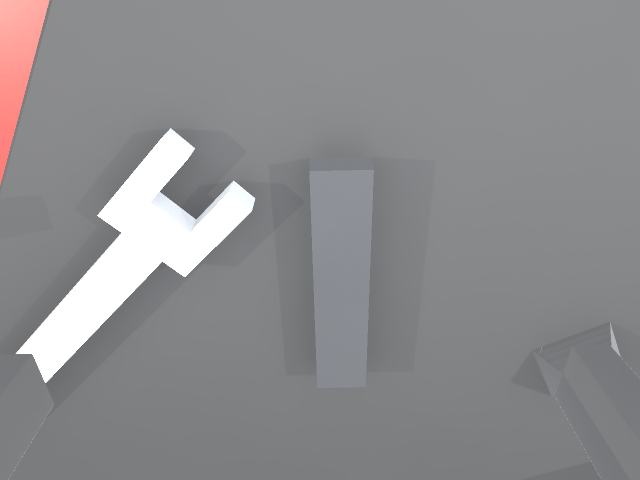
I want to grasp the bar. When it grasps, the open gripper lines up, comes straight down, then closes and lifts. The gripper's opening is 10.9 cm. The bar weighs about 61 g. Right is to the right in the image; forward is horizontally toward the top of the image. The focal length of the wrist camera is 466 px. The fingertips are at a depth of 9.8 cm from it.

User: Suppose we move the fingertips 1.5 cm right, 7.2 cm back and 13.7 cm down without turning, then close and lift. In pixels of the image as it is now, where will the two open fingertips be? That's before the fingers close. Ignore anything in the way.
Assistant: (238, 282) and (439, 279)

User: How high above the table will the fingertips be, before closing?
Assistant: 0.7 cm

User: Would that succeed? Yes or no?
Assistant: Yes

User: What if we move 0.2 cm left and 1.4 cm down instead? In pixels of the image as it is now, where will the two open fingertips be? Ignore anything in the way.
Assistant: (65, 335) and (527, 328)

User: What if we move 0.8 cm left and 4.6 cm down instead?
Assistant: (97, 261) and (465, 255)
